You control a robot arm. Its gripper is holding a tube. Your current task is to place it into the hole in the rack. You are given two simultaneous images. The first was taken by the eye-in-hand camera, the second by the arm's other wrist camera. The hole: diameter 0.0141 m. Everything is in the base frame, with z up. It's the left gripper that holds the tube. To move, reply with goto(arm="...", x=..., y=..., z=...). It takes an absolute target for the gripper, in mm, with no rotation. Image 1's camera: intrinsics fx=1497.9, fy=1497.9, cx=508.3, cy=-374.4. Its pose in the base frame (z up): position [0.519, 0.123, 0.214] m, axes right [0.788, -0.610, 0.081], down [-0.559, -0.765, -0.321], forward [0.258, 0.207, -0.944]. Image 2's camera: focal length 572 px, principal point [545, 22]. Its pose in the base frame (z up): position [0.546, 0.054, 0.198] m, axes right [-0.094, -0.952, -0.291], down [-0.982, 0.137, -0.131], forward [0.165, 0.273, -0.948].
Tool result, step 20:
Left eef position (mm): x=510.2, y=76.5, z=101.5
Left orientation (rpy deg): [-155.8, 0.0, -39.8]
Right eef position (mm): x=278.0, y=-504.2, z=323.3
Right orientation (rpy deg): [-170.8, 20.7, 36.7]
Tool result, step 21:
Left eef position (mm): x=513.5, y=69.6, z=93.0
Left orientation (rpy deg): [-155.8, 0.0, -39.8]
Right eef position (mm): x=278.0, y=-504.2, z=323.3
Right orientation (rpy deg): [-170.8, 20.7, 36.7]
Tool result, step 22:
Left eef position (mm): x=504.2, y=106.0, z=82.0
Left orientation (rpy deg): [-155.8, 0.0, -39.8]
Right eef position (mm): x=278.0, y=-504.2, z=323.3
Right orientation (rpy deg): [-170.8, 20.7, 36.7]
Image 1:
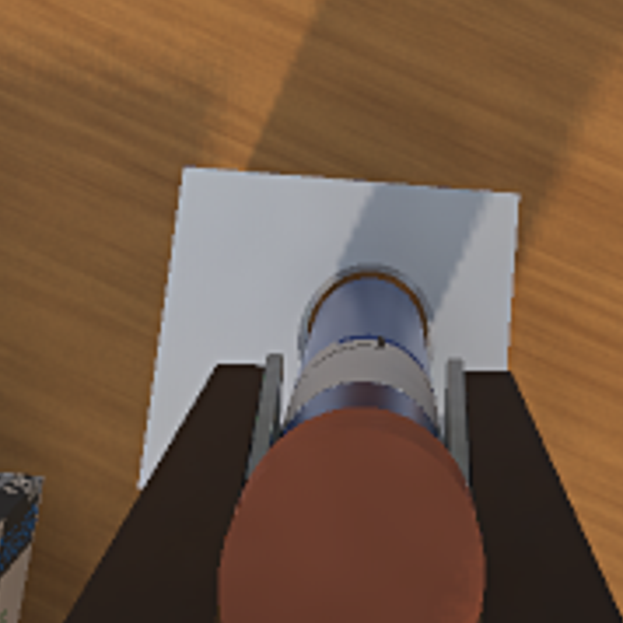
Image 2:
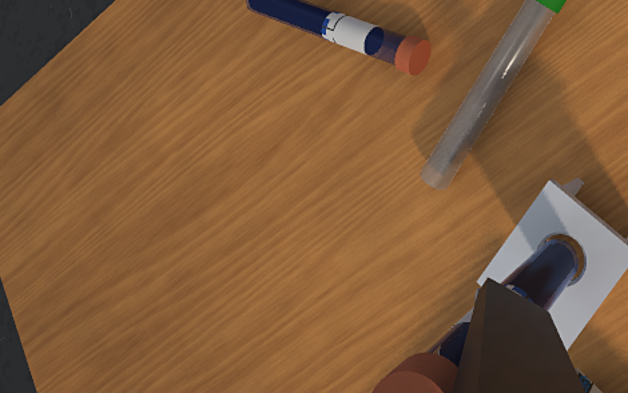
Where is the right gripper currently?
x=278.0, y=-504.2, z=323.3
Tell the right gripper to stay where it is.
goto(arm="right", x=278.0, y=-504.2, z=323.3)
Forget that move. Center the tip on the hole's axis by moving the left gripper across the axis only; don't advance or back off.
goto(arm="left", x=504.0, y=105.7, z=82.0)
